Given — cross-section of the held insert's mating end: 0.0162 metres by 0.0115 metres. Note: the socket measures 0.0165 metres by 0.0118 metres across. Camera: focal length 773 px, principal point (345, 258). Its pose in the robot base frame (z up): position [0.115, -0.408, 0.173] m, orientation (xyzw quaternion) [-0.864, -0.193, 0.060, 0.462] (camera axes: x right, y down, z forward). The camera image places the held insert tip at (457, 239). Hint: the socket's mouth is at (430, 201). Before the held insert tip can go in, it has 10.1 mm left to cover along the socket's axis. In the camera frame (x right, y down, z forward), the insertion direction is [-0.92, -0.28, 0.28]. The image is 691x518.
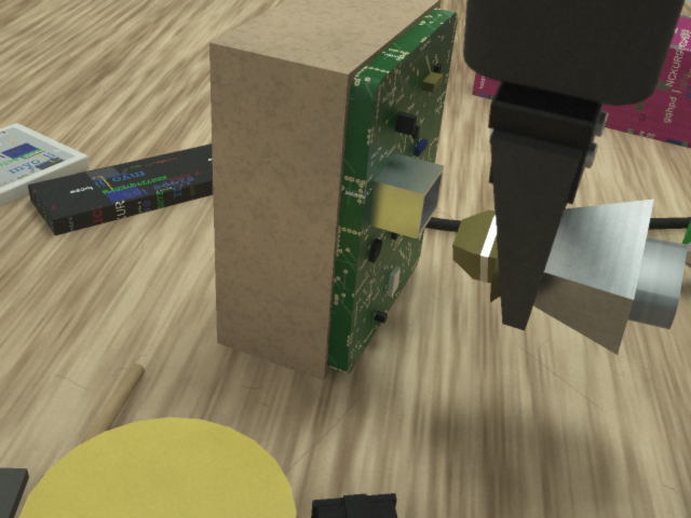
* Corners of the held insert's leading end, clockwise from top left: (462, 219), (462, 234), (452, 259), (452, 244)
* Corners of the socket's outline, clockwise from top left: (442, 171), (436, 206), (419, 232), (424, 196)
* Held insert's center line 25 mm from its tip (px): (546, 258)
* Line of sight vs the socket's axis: 79°
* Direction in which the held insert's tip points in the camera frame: [-0.93, -0.22, 0.31]
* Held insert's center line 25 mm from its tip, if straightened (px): (545, 264)
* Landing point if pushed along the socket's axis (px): (423, 229)

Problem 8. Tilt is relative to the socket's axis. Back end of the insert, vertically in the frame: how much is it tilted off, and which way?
4°, up

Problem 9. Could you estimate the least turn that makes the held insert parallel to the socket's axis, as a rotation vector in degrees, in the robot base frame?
[0, 4, -1]

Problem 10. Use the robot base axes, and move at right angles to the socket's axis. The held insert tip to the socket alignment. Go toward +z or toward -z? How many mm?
7.6 mm +z

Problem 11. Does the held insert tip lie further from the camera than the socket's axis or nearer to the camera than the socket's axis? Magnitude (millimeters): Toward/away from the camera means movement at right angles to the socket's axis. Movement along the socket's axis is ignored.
1.1 mm further

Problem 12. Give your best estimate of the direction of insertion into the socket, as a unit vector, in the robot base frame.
[-1.00, 0.00, 0.00]

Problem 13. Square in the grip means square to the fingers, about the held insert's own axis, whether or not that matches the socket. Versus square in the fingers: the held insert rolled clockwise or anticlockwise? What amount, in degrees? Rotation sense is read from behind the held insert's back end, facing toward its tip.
0°

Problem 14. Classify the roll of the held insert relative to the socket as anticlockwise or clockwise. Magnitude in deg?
20° anticlockwise

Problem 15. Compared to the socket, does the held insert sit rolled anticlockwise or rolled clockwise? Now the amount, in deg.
20° anticlockwise

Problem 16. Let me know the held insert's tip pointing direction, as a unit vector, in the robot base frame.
[-1.00, -0.01, -0.07]
